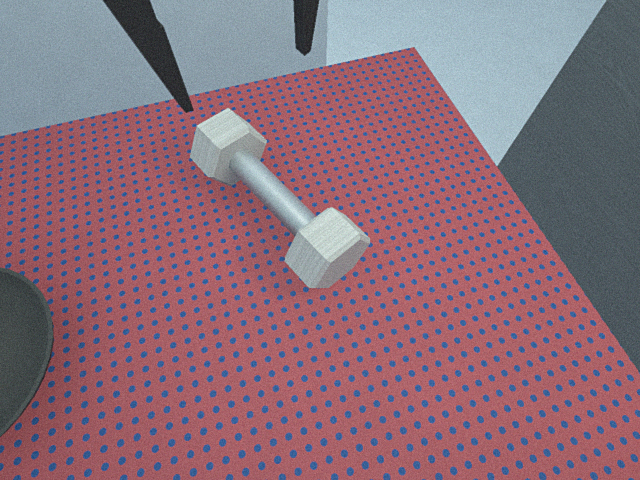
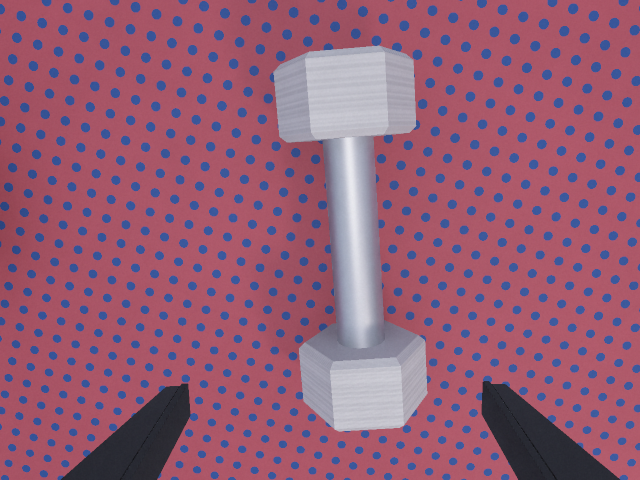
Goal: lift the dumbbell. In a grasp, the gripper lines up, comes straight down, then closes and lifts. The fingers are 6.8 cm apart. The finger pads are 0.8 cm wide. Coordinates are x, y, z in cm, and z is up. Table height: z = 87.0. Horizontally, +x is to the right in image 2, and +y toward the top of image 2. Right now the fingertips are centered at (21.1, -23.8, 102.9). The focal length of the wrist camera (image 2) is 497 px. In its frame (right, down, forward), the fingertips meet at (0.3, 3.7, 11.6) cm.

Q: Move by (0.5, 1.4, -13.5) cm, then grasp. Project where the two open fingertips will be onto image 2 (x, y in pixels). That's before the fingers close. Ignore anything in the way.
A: (273, 236) and (411, 234)

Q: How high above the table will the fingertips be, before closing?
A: 2.4 cm

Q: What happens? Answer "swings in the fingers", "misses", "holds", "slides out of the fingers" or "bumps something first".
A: holds
